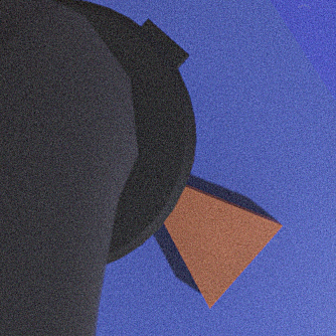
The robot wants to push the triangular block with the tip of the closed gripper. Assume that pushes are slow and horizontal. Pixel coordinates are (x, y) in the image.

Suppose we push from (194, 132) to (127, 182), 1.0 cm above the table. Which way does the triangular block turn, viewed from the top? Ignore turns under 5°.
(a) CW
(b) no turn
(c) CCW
c
